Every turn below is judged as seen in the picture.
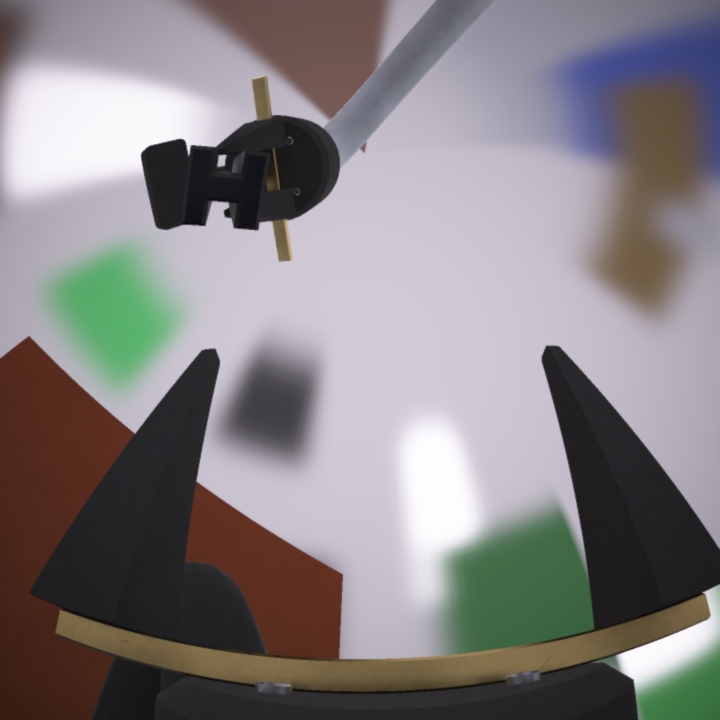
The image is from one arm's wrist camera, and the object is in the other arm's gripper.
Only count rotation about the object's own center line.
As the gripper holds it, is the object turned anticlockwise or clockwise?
Clockwise
